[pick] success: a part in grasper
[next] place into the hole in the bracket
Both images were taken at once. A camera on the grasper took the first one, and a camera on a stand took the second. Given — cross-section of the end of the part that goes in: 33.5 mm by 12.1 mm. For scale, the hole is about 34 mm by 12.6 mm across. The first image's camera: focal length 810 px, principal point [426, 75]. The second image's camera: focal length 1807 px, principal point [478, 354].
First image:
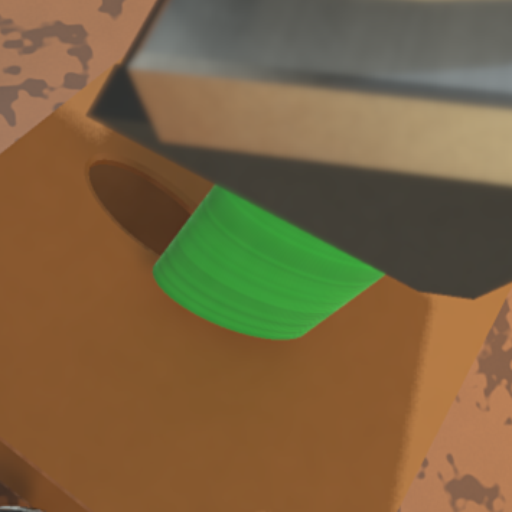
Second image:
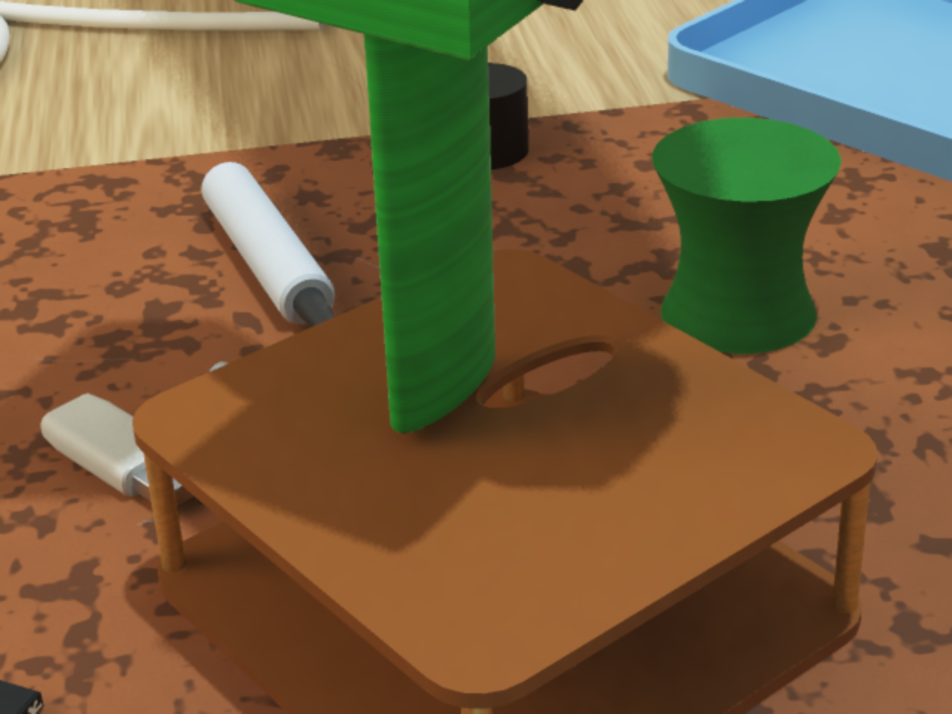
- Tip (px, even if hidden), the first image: [231, 300]
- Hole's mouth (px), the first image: [157, 214]
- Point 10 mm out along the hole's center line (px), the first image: [168, 195]
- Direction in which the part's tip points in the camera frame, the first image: [-0.50, 0.51, 0.70]
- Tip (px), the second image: [444, 390]
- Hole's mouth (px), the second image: [549, 370]
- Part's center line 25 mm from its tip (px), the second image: [439, 283]
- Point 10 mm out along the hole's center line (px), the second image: [548, 328]
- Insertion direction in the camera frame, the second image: [0.04, 0.84, 0.54]
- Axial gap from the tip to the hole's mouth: 2.9 mm
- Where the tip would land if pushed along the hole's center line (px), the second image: [444, 402]
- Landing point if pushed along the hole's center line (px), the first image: [227, 304]

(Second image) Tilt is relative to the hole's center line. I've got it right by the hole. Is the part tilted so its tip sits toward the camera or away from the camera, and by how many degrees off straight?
Tip away from the camera, 3°

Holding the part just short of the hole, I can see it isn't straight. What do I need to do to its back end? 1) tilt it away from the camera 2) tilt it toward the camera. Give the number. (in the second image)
1

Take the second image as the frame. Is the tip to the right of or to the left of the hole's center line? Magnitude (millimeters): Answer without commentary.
21.0 mm left

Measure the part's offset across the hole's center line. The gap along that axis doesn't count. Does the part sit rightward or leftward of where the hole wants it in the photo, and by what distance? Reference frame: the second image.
Leftward, 21.0 mm

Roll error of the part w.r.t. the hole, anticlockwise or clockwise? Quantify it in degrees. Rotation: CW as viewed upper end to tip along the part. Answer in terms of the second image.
19 degrees anticlockwise

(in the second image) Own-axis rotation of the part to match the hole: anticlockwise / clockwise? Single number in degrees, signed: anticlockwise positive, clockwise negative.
-19

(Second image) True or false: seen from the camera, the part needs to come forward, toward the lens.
False

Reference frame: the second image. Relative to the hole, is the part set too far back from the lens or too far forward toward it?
Too far forward toward the lens, 10.2 mm.
